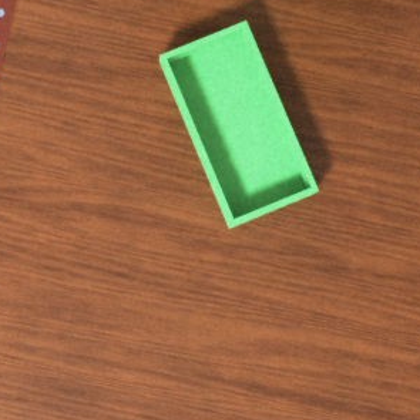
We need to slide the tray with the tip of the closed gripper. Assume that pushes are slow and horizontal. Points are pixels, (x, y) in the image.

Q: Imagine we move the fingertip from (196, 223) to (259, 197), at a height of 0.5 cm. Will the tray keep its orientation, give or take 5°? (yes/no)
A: no
